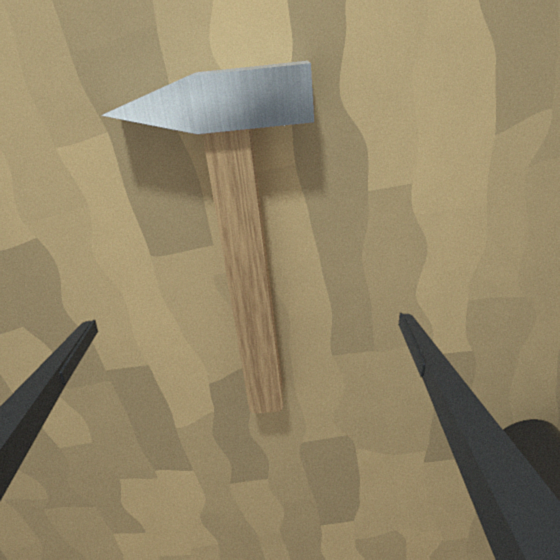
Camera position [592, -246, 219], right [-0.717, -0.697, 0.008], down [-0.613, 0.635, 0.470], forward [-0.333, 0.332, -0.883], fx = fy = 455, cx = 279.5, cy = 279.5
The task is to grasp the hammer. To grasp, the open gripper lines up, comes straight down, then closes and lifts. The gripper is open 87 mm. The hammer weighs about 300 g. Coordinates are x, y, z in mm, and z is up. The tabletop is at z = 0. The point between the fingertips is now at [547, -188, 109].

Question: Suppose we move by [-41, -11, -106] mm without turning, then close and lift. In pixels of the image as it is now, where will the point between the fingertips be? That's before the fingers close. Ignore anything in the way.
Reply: [333, 242]

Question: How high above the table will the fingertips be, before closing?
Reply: 4 mm

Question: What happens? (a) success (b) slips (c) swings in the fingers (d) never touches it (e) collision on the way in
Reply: e
